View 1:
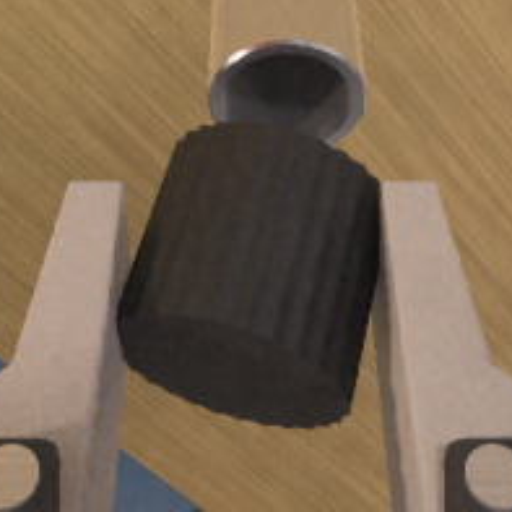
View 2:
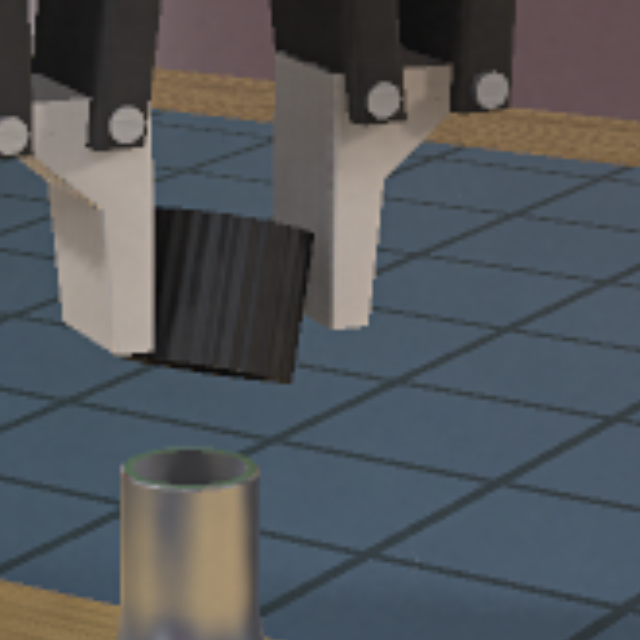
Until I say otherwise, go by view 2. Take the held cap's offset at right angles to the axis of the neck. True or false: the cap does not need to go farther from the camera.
False
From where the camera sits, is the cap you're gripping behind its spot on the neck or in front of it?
In front
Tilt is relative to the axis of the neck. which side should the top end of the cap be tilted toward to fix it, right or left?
left
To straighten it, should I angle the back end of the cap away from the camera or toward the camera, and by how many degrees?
Toward the camera, 19 degrees
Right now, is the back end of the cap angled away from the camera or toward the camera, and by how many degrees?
Away from the camera, 19 degrees
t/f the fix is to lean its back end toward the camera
true
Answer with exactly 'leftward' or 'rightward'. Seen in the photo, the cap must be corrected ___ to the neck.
leftward
